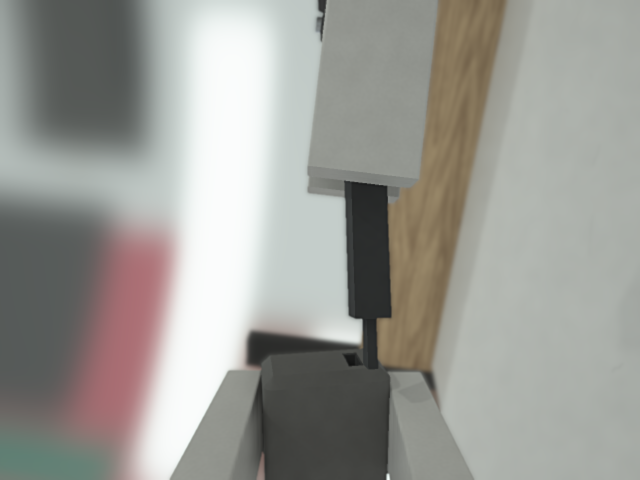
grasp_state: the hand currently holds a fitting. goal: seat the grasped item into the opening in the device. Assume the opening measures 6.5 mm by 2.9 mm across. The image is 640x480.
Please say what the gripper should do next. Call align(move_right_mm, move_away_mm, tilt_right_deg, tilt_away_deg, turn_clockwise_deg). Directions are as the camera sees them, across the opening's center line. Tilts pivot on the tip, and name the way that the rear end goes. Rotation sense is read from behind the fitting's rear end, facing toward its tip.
align(-4.0, 11.6, 3, -15, -4)
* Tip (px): (370, 366)
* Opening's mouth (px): (352, 359)
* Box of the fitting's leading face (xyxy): [363, 364, 378, 369]
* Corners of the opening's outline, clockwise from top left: (343, 354), (355, 353), (362, 364), (349, 365)
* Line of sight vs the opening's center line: 65°
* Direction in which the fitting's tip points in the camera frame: [0.02, 1.00, -0.09]
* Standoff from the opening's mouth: 0.0037 m
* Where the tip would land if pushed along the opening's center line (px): (370, 383)
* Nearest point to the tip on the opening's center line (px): (352, 344)
